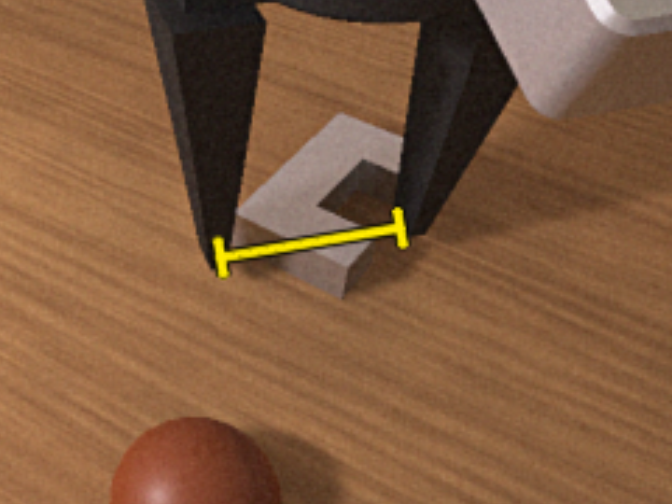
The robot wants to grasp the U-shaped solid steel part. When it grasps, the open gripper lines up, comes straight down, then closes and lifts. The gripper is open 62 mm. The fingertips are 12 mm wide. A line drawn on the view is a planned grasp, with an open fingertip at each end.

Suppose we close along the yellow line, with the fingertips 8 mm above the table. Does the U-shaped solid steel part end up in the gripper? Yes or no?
Yes
